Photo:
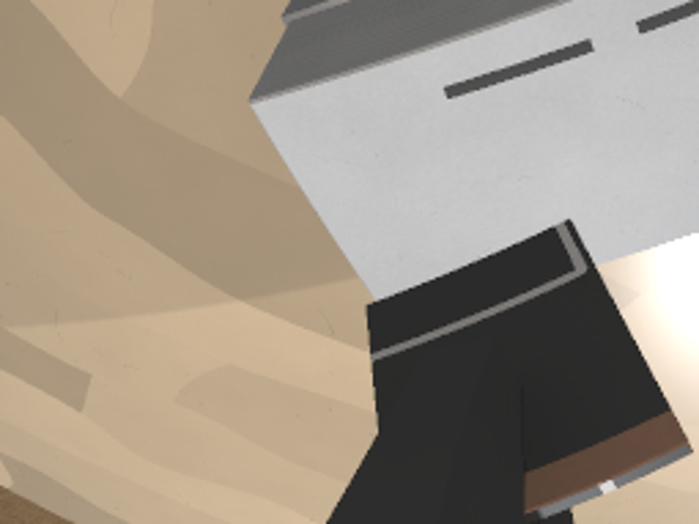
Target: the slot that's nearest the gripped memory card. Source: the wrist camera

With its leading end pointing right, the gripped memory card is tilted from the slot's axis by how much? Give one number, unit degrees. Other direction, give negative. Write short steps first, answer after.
Leading end at (470, 269)
30 mm back along its center line: (537, 493)
If it were straight, that would be at (455, 518)
The difference has a component of 81.4 px right
At about 12.92 px/mm, that's 81.4 / 12.92 = 6.3 mm
Its back end leans asin(6.3 / 30) = 12° that way, so its leading end points left
=> -12
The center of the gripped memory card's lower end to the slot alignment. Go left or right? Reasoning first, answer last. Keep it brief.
Leading end at (470, 269), slot at (517, 70)
Gap along the axis ≈ 42.4 mm
Pushed straight in, it lands at (478, 71)
Its miss has a component of 38.9 px left
Scale that way ≈ 6.46 px/mm
Offset = 38.9 / 6.46 = 6.0 mm
=> Right
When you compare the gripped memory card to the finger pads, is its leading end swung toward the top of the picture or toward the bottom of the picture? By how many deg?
2° down
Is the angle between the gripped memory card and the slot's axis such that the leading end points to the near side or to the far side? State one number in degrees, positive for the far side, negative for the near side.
+6
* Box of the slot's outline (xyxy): [442, 38, 594, 99]
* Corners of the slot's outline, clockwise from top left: (442, 87), (589, 38), (594, 51), (448, 99)
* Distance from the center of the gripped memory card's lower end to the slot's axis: 6.0 mm
